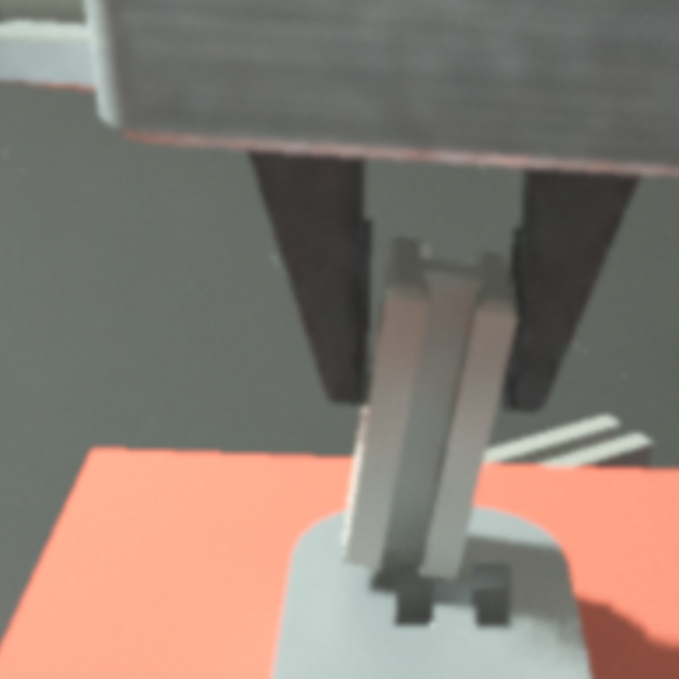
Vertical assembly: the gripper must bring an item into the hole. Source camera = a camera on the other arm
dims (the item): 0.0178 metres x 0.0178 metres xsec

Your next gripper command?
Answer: Tilt the item's rear end 7° left and 6° farther from the camera, pivoting on its tip. Move the item 8.9 mm right and 9.7 mm closer to the camera. Then guide it straight in.
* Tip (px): (400,543)
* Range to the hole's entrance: 20.8 cm
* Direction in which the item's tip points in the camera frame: [-0.21, 0.79, 0.57]
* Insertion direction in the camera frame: [-0.08, 0.86, 0.50]
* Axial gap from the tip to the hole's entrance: 2.8 mm
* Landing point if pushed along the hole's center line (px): (399,558)
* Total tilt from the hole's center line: 9°
